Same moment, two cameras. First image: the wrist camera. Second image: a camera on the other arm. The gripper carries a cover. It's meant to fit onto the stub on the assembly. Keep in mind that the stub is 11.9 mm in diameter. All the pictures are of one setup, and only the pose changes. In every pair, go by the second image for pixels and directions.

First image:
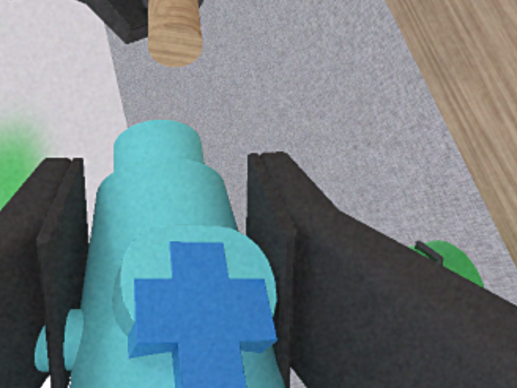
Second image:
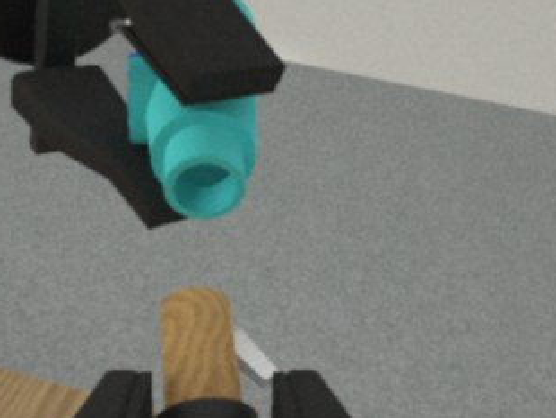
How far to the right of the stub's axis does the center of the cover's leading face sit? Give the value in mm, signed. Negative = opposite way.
3.9
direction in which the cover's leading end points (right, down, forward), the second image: [0.04, 0.77, -0.64]

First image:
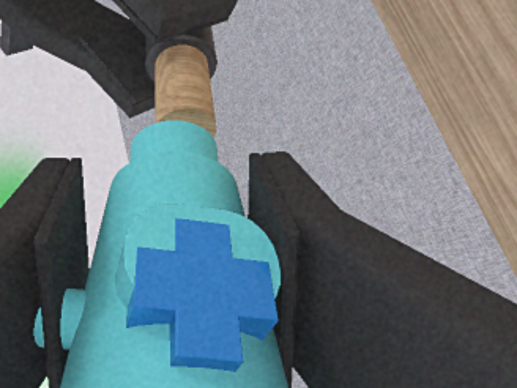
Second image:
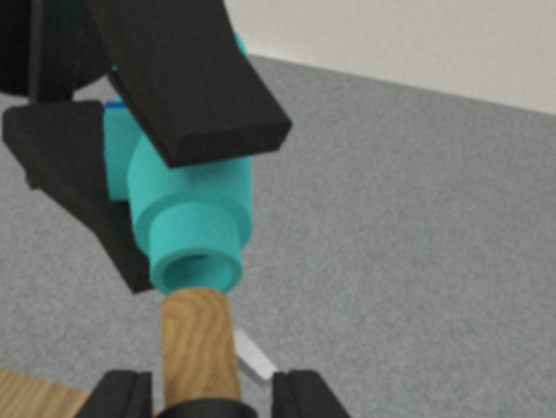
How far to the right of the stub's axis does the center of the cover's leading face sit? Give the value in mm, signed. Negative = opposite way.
0.8
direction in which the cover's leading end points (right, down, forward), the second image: [0.07, 0.82, -0.56]
